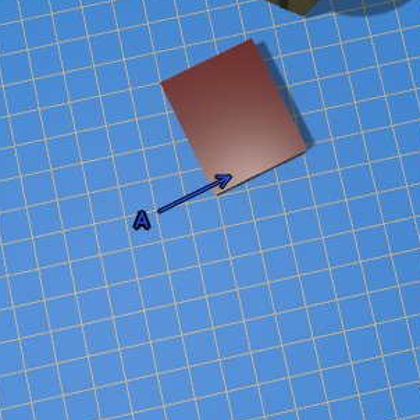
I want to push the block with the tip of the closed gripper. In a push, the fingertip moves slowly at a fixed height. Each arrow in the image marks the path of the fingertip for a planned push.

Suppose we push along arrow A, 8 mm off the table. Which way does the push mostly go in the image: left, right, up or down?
right

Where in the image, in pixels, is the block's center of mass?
(234, 119)

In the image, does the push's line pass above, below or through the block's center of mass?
Below it

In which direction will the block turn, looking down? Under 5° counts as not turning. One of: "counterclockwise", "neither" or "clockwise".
counterclockwise
